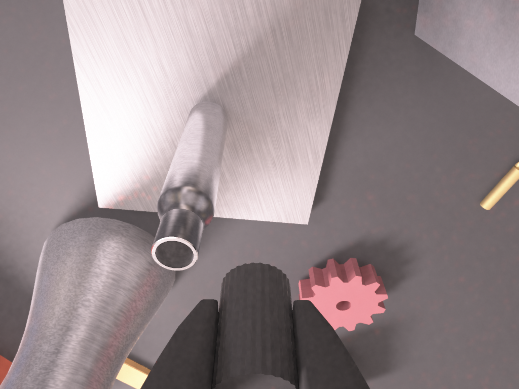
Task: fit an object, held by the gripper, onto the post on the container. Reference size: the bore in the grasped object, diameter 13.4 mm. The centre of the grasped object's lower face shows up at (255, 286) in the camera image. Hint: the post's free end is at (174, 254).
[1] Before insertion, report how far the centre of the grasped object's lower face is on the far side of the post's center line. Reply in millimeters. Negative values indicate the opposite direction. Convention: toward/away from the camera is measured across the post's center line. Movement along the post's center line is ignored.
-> 1.0
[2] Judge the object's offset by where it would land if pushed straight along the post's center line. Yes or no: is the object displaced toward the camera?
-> No
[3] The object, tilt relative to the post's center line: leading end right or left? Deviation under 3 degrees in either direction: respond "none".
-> none
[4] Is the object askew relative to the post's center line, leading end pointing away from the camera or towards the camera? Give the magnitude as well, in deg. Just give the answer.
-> 0 degrees
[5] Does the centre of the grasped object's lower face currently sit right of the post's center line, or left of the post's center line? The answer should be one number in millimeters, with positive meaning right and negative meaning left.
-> 22.4
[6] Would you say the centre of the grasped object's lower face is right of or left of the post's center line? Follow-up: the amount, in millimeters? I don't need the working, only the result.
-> Right, 22.4 mm
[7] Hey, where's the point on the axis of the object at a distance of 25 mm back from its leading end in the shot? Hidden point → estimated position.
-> (255, 380)
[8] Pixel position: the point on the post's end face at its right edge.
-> (197, 257)
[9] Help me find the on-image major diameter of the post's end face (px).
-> 47 px
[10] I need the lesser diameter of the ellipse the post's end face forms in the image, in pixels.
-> 33 px
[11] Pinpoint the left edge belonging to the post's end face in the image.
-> (150, 252)
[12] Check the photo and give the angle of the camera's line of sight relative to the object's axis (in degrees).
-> 49 degrees
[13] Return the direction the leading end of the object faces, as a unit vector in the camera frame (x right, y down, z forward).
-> [0.00, -0.58, 0.81]
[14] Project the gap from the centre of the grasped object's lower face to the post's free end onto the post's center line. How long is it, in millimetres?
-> 7.3 mm
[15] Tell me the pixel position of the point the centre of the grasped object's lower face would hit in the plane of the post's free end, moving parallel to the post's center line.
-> (255, 266)
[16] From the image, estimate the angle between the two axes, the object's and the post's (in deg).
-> 0 degrees
